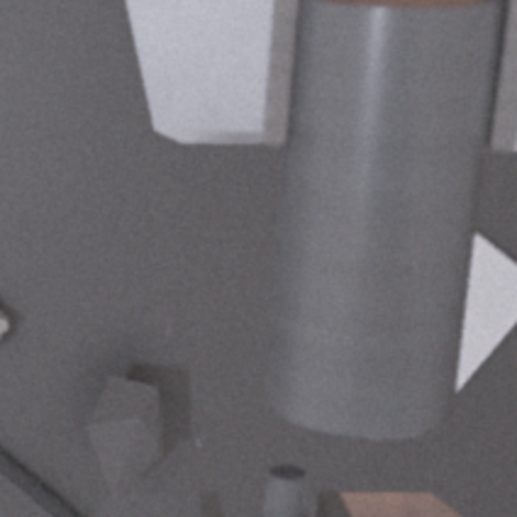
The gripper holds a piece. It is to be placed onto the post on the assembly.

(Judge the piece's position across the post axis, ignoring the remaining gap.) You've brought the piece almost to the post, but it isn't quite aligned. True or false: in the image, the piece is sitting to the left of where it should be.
False
